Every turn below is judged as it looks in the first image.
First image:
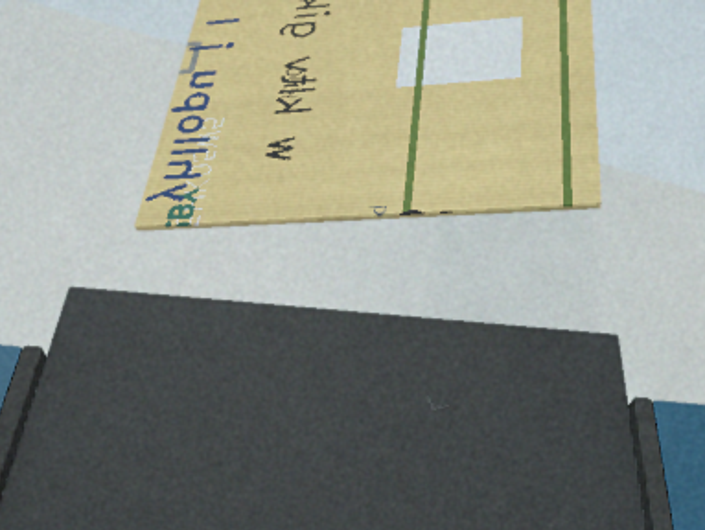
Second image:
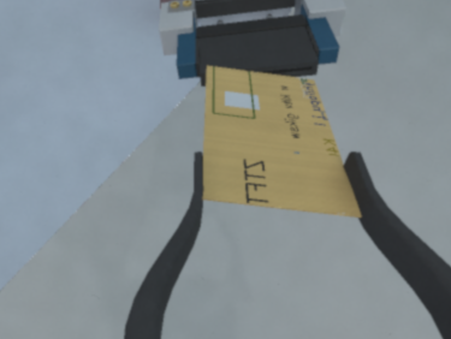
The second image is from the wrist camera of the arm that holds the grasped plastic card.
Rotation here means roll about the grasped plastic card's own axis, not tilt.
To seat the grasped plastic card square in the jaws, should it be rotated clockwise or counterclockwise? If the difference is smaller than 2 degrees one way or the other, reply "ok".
Clockwise
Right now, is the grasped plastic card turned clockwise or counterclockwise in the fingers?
Counterclockwise
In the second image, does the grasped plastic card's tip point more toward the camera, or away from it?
Away
